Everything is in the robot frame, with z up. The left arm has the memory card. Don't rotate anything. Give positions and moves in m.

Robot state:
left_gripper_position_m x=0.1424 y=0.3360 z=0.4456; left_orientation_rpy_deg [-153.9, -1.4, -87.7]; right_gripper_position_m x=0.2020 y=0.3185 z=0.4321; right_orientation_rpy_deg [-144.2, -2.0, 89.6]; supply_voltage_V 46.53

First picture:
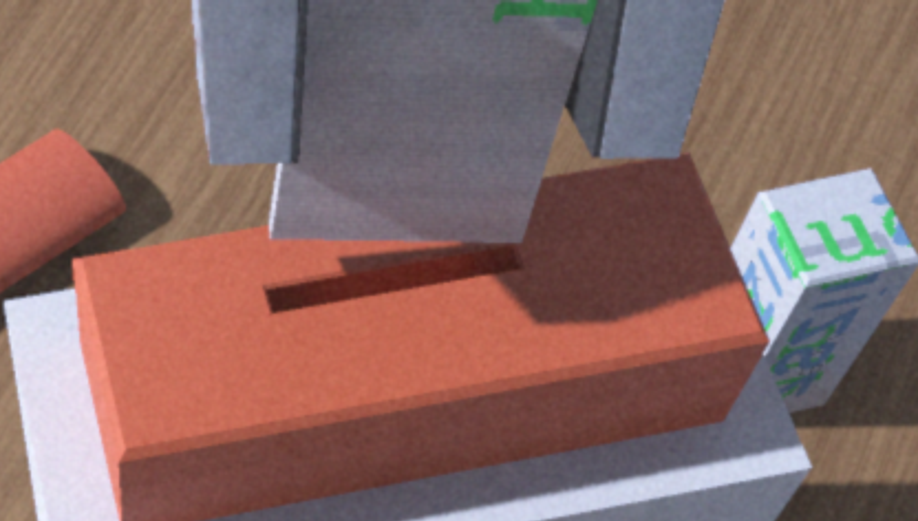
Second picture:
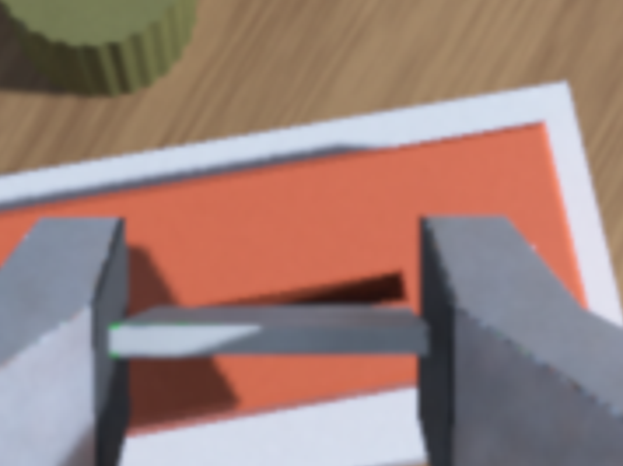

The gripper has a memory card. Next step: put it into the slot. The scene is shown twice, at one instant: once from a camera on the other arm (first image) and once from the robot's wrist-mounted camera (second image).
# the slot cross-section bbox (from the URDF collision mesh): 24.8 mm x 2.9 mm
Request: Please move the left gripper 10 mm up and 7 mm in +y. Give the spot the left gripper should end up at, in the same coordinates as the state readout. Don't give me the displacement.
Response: x=0.1424 y=0.3430 z=0.4556
